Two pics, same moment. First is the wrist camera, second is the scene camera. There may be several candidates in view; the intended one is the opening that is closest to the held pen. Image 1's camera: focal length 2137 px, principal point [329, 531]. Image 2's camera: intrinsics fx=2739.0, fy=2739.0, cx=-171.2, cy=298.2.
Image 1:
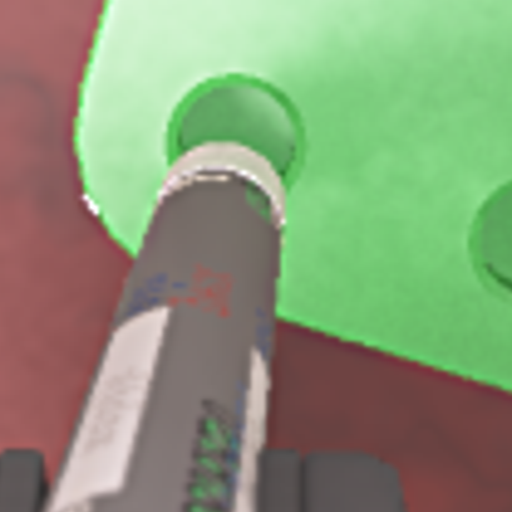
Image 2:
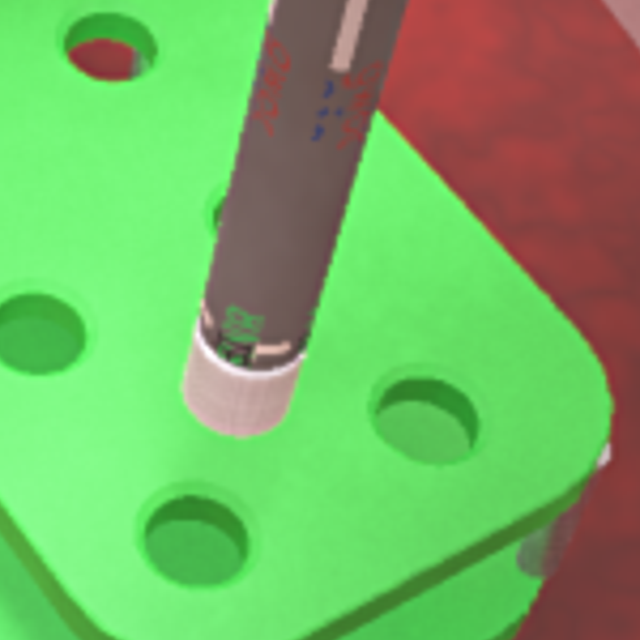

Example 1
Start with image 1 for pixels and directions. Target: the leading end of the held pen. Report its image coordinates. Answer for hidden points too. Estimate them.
[222, 202]
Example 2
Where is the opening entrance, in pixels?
[235, 144]
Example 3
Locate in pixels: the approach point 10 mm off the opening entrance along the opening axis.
[231, 164]
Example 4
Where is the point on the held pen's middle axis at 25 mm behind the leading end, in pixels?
[207, 272]
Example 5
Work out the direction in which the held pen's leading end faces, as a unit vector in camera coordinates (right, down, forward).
[0.00, -0.35, 0.94]
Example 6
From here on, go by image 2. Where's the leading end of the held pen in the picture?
[235, 396]
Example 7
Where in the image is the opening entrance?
[198, 535]
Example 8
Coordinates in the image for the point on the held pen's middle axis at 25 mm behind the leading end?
[275, 243]
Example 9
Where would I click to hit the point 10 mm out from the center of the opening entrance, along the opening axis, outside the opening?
[210, 485]
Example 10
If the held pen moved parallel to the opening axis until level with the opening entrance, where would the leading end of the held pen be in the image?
[199, 536]
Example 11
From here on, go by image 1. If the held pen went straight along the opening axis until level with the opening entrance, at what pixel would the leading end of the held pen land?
[235, 146]
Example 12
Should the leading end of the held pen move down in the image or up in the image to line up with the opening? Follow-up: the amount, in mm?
0.2 mm up
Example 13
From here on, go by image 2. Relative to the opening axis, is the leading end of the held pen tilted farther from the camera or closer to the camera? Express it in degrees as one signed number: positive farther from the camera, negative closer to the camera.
0
